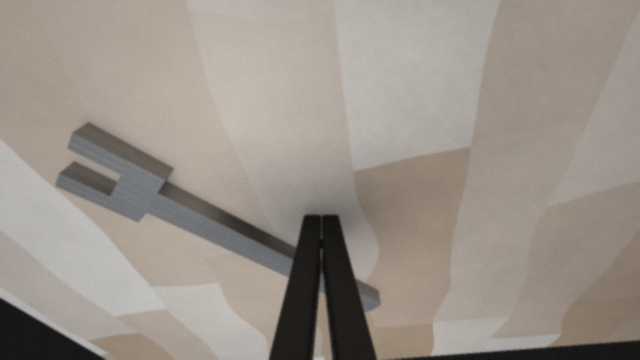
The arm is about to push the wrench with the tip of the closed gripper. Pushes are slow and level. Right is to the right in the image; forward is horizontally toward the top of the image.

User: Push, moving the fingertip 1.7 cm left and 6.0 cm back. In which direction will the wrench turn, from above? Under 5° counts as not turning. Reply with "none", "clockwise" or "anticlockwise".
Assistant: clockwise

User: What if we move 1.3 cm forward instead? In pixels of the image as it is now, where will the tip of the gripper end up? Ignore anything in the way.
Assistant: [321, 210]

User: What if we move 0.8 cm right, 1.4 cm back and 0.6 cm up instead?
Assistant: [337, 256]
